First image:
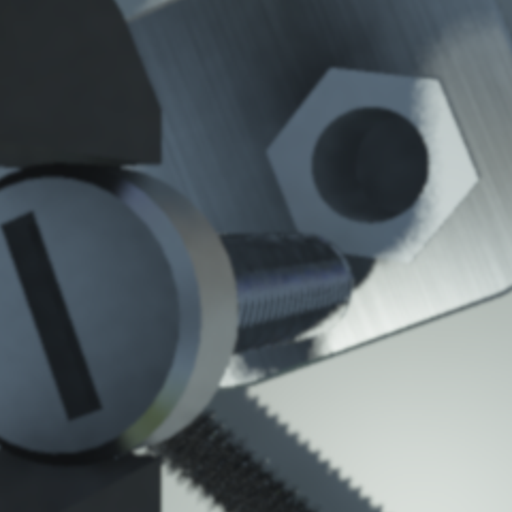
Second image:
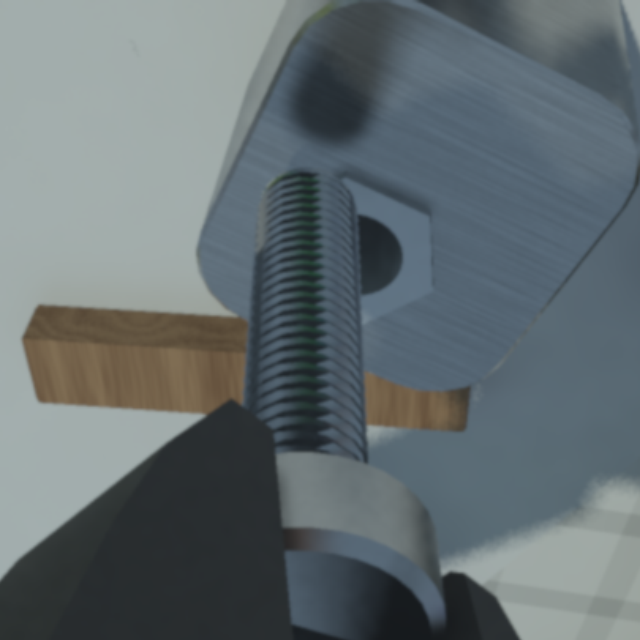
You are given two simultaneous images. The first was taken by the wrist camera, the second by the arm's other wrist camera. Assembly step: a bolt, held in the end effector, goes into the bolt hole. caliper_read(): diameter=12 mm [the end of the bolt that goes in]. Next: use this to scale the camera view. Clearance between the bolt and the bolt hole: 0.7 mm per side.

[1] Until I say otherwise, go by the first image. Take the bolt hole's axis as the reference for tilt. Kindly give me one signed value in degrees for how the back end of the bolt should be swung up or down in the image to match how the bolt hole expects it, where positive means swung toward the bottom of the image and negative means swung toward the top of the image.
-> +2°

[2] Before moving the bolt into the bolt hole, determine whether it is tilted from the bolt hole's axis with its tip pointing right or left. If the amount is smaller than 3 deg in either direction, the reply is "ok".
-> Right

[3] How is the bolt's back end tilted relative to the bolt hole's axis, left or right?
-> Left

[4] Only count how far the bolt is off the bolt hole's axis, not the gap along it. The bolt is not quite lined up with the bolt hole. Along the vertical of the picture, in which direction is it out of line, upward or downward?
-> Downward

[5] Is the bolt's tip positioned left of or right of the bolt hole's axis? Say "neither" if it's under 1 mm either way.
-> Left
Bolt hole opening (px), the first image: [370, 165]
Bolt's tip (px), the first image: [302, 285]
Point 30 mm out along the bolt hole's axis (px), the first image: [331, 165]
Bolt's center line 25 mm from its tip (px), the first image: [227, 294]
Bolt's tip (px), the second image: [307, 209]
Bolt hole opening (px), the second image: [352, 255]
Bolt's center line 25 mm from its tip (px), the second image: [305, 335]
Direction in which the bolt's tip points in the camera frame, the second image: [-0.01, -0.66, 0.75]
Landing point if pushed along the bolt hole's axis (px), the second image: [317, 163]
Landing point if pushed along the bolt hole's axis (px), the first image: [316, 279]

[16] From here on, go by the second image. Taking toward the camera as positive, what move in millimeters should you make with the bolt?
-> -13 mm

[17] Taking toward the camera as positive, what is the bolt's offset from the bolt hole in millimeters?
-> 13 mm
